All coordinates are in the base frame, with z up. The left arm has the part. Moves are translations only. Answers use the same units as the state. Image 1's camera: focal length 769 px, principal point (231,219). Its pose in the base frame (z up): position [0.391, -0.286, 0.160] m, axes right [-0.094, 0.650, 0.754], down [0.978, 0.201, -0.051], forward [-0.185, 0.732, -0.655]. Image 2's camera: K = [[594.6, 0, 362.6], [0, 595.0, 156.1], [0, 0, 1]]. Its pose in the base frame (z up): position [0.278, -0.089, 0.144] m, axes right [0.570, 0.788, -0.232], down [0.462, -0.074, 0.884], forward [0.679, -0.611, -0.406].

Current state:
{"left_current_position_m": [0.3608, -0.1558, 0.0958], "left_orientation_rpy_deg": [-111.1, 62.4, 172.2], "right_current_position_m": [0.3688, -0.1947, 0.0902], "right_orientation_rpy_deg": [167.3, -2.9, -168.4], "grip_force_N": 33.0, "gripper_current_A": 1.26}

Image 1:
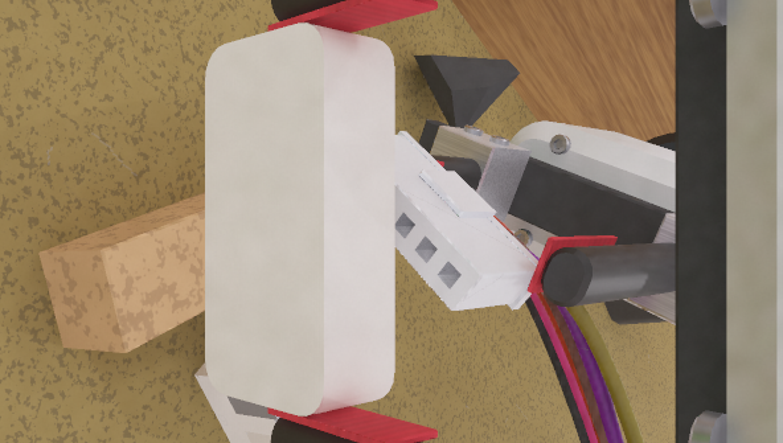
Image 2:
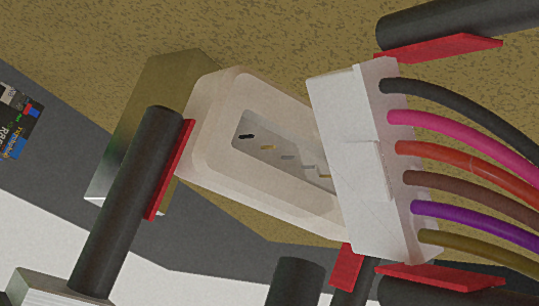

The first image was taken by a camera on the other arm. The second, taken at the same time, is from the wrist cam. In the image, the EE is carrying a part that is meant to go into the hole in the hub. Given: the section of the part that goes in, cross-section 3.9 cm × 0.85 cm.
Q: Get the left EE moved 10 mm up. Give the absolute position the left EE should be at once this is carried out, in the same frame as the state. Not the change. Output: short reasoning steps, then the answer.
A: Now at [0.3608, -0.1558, 0.0958]
Move by [0.0000, 0.0000, 0.0100]
x: 0.3608 + 0.0000 = 0.3608
y: -0.1558 + 0.0000 = -0.1558
z: 0.0958 + 0.0100 = 0.1058
Answer: [0.3608, -0.1558, 0.1058]

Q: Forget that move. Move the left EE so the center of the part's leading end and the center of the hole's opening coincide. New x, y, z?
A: [0.3631, -0.1689, 0.0935]
